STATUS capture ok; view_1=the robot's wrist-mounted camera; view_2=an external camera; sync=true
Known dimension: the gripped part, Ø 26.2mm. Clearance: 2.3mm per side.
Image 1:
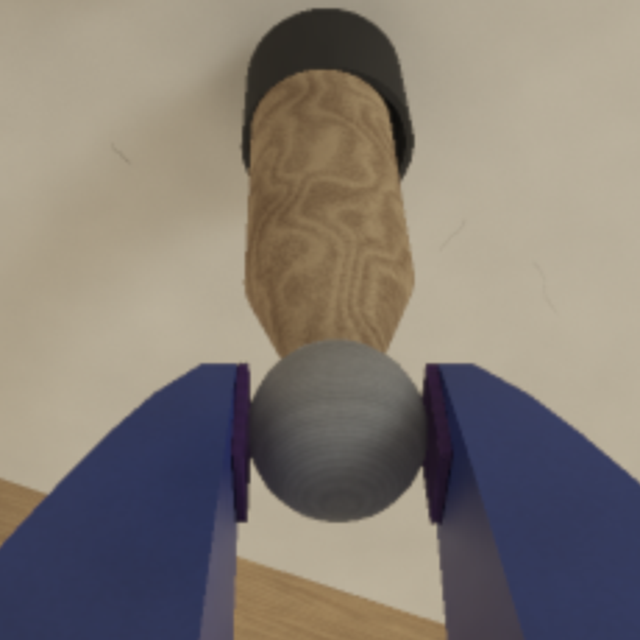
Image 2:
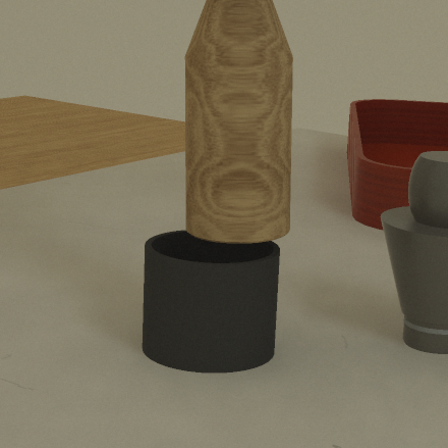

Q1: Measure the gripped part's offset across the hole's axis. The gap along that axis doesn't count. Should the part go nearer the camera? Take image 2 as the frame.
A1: Yes
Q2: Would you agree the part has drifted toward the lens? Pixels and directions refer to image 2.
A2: No
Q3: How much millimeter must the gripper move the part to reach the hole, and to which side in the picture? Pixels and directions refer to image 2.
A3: 6.2 mm to the left
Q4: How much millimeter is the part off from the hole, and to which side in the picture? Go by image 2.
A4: 6.2 mm to the right
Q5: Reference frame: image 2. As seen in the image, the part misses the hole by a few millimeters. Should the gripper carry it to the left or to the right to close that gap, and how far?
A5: To the left, 6.2 mm
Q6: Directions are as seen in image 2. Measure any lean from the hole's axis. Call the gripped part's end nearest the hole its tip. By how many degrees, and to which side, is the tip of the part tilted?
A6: 2° to the right
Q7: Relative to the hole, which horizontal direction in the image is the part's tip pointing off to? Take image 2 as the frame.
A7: Right
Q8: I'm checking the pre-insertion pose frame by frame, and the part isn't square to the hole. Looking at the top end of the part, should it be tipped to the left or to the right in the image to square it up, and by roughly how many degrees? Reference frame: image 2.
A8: To the right, about 2°
